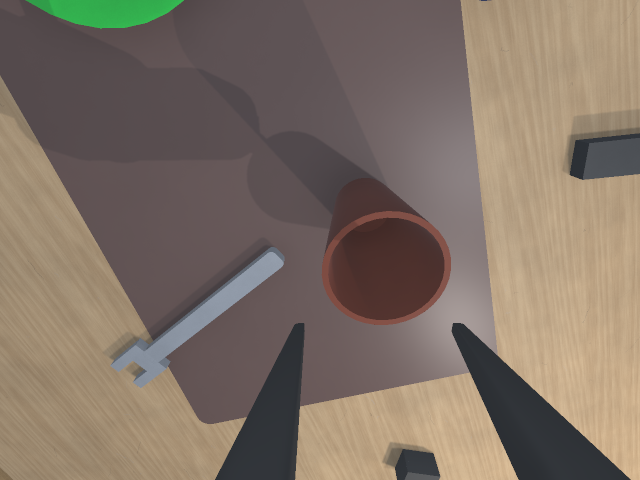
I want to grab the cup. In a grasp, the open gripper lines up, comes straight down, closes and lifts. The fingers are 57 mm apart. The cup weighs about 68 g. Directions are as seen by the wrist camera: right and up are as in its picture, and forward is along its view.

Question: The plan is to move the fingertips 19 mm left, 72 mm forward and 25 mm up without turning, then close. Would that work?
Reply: Yes.

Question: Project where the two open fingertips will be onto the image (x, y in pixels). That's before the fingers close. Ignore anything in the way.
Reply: [276, 255] and [373, 254]

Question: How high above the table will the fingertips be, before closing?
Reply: 92 mm
